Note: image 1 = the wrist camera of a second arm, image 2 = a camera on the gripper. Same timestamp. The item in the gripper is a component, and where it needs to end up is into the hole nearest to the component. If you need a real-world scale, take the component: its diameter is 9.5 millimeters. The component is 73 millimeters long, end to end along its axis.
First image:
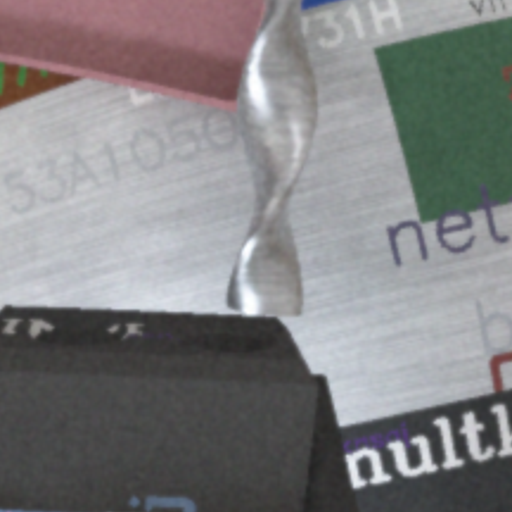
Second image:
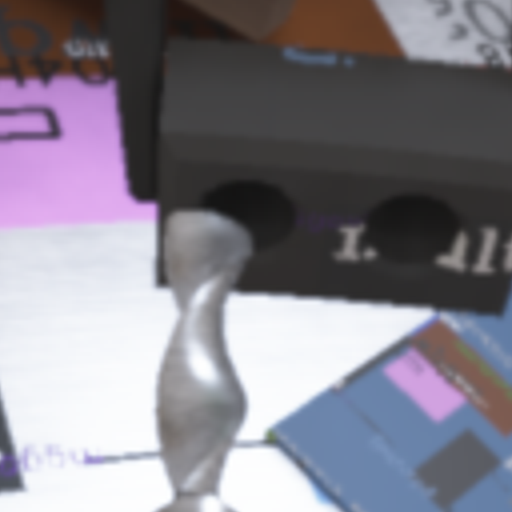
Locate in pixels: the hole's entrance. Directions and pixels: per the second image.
[247, 223]
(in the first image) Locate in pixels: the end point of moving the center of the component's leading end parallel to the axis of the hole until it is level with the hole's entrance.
[261, 344]
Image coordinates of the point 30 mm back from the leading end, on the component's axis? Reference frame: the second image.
[200, 434]
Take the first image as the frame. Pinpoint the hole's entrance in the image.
[225, 336]
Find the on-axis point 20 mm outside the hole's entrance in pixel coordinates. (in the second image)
[243, 352]
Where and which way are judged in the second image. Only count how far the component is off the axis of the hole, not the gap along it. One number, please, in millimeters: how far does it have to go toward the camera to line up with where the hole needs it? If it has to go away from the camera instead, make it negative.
-2.9 mm
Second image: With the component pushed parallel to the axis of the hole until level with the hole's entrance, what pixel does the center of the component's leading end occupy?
[210, 203]
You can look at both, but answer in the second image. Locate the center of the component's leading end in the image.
[209, 229]
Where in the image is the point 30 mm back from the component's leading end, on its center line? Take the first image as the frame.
[280, 62]
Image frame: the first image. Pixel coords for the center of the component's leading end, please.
[264, 310]
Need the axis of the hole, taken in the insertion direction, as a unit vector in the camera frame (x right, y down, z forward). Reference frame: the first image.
[-0.04, 0.94, 0.34]
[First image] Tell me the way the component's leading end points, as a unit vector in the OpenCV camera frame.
[-0.03, 0.93, 0.37]
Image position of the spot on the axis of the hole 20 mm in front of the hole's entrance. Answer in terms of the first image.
[236, 179]
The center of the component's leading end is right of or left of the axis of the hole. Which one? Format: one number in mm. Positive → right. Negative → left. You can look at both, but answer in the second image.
-4.2
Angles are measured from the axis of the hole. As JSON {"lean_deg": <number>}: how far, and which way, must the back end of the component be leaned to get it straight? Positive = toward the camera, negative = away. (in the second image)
{"lean_deg": -2}
